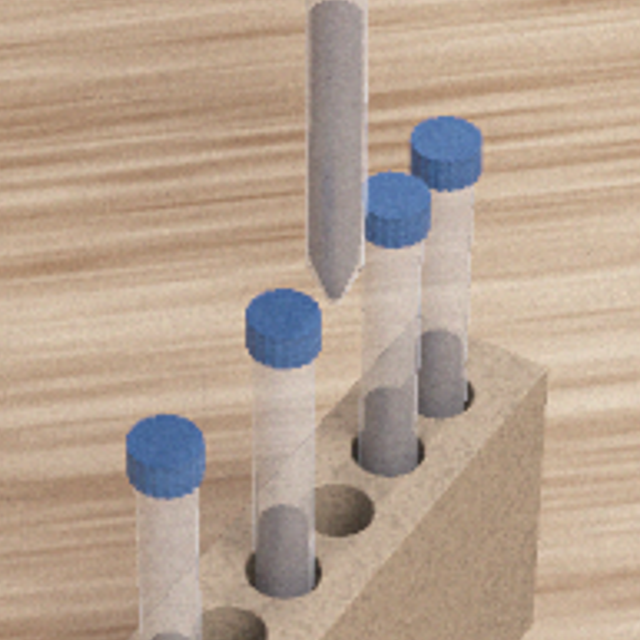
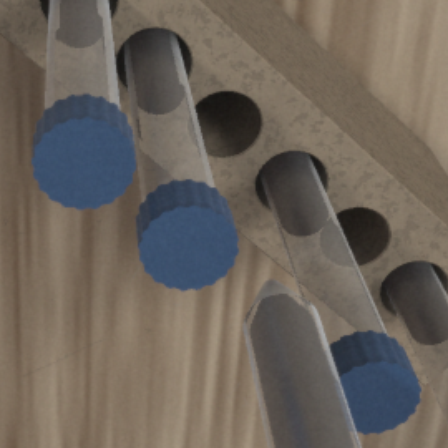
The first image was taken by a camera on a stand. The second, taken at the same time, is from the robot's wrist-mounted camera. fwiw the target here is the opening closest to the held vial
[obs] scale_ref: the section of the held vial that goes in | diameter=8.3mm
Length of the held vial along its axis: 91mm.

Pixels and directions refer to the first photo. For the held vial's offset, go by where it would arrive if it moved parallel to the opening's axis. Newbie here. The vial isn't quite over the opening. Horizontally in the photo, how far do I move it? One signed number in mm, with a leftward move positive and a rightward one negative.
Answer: -1 mm
